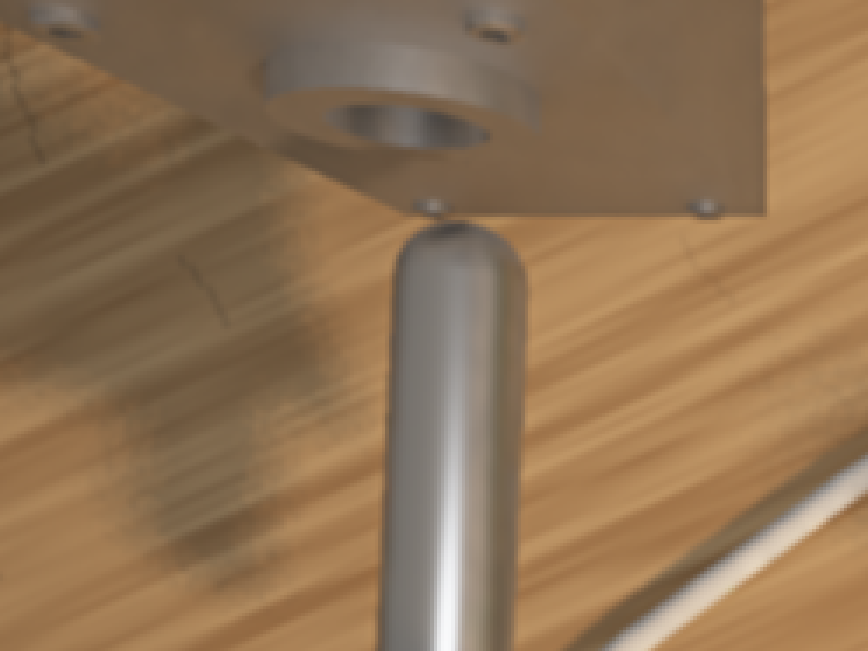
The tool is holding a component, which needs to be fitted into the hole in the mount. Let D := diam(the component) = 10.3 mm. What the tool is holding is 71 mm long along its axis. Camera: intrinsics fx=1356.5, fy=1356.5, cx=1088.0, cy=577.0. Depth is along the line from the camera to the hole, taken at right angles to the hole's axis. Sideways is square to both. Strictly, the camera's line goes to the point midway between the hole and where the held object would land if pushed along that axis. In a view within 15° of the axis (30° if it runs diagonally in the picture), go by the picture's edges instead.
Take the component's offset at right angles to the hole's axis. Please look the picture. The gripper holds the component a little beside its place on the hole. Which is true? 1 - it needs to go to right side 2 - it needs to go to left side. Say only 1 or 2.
2
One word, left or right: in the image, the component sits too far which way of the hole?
right
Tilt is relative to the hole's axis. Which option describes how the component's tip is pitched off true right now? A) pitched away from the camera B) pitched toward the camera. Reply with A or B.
A
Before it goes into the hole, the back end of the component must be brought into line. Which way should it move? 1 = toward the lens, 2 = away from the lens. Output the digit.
2
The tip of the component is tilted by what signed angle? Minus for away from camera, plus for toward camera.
-3°
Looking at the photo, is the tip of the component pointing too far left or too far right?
It's pointing too far right.
